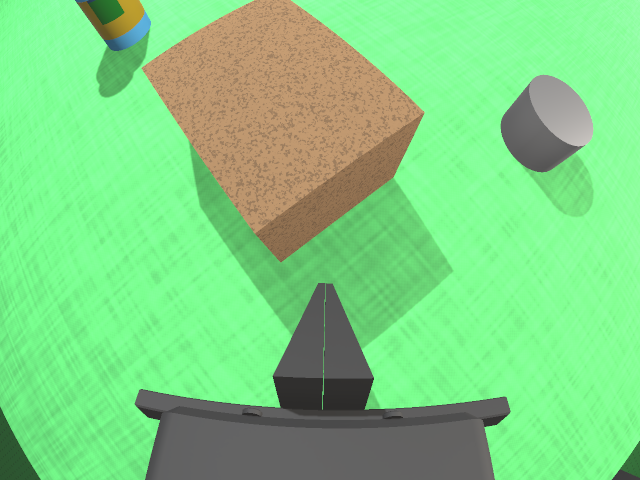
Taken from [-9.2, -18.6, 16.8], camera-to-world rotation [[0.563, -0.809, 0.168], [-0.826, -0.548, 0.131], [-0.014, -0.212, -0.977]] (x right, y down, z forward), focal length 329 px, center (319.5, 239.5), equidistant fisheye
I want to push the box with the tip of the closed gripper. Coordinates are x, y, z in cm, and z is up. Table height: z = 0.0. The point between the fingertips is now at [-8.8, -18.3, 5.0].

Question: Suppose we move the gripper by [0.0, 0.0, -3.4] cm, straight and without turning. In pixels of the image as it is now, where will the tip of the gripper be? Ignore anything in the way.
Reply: [325, 300]

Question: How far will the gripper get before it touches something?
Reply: All the way

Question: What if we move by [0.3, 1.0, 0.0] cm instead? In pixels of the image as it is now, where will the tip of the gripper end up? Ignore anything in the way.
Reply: [306, 273]

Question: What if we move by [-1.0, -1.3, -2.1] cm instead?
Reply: [336, 335]

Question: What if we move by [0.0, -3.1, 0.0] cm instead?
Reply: [394, 343]

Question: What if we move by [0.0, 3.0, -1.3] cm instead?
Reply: [264, 256]
